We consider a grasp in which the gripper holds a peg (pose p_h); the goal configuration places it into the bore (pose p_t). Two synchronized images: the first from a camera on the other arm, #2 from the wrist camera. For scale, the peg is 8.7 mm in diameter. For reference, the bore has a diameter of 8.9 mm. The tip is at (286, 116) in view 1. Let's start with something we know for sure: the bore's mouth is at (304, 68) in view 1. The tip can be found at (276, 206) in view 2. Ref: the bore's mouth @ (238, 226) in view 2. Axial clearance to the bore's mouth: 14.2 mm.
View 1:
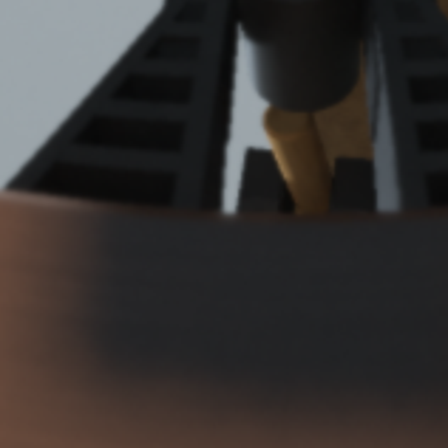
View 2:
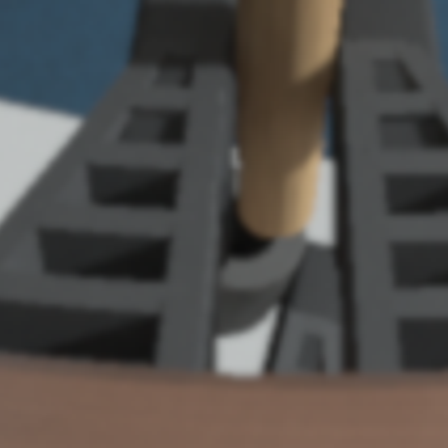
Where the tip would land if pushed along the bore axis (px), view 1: (282, 73)
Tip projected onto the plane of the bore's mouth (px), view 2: (263, 240)

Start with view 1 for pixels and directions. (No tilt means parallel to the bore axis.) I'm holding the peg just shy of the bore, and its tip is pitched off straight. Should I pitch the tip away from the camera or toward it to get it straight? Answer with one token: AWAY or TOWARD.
AWAY

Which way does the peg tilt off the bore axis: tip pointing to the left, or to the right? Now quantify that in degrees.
6° left

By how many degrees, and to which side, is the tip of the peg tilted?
6° to the left

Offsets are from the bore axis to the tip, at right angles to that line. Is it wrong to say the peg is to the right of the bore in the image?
Yes

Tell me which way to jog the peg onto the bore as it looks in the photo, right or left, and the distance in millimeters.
Right, 3 millimeters
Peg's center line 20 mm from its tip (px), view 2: (280, 137)
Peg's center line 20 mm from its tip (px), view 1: (303, 161)

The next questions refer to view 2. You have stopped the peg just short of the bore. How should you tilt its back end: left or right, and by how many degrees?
Right, 6°

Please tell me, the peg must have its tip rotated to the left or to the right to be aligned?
To the left.
